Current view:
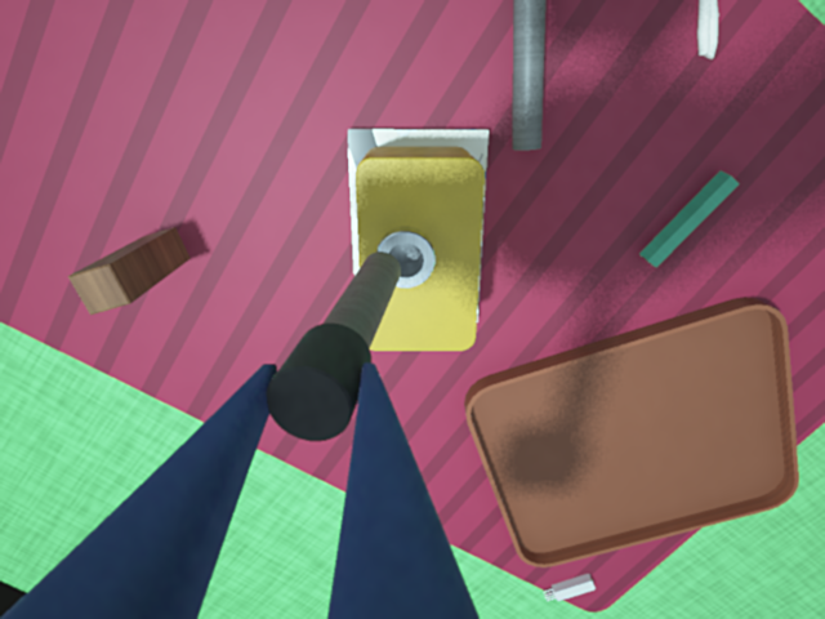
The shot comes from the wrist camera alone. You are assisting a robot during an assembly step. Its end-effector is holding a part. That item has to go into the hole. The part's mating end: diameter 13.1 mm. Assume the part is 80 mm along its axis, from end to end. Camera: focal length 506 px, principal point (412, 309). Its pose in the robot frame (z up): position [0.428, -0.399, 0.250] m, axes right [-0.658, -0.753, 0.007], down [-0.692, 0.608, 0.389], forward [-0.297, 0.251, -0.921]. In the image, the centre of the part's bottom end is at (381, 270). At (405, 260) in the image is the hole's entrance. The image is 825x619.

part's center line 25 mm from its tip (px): (366, 298)
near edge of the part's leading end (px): (383, 251)
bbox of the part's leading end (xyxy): [362, 251, 401, 288]
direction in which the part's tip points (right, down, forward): [0.12, -0.40, 0.91]
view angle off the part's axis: 22 deg
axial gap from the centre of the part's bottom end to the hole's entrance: 26.6 mm
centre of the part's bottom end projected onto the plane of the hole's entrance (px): (385, 248)
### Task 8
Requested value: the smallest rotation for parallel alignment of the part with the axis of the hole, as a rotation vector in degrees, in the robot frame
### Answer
[6, -4, 0]
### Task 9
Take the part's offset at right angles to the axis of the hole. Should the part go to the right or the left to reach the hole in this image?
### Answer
The right
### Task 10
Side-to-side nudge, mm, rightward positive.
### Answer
8.2 mm
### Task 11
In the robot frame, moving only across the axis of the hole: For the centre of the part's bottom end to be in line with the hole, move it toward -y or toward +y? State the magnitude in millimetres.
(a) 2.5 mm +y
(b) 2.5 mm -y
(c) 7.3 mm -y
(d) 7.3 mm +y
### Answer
b
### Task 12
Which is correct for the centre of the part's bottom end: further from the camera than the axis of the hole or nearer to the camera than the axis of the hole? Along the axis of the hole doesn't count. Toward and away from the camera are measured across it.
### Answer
nearer
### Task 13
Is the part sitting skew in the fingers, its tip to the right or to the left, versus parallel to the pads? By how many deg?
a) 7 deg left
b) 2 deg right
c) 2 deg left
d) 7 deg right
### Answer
d
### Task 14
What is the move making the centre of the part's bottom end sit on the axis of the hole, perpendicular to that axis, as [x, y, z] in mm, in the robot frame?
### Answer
[-8.8, -2.5, 0.0]
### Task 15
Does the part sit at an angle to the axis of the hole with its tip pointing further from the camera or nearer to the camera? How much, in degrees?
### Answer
nearer, 1 deg
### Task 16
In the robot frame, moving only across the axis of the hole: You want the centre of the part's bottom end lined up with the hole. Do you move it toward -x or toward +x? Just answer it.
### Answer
-x
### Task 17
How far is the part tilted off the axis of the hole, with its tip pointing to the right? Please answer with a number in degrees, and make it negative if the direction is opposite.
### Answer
+7
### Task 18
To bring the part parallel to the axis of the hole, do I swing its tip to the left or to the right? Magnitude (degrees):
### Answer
left, 7 deg
